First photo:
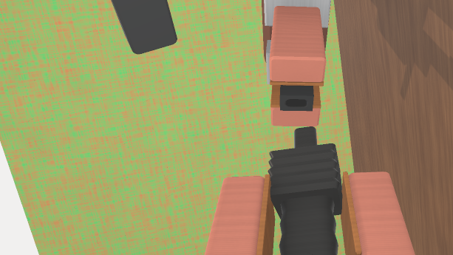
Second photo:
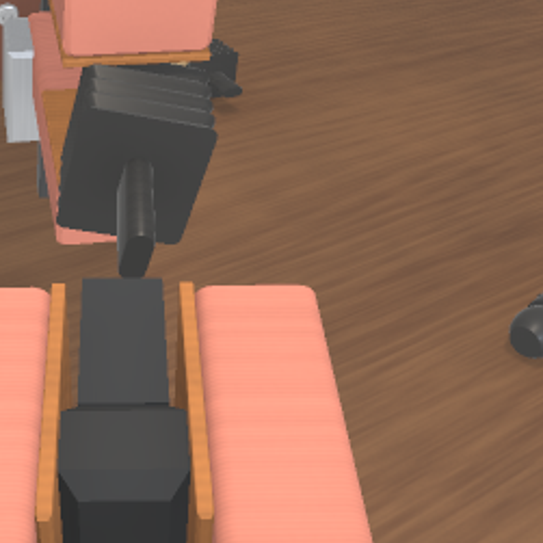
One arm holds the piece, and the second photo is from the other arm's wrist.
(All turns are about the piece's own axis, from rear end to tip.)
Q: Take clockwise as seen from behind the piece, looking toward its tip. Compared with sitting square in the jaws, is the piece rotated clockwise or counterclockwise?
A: Counterclockwise

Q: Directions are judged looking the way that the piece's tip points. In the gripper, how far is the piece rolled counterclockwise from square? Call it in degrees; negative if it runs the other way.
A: 9

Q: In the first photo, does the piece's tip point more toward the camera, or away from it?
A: Away

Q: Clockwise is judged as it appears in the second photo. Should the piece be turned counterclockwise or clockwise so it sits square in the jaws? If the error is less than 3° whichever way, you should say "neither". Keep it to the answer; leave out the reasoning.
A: Counterclockwise

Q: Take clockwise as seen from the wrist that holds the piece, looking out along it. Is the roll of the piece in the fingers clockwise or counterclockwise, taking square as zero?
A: Counterclockwise
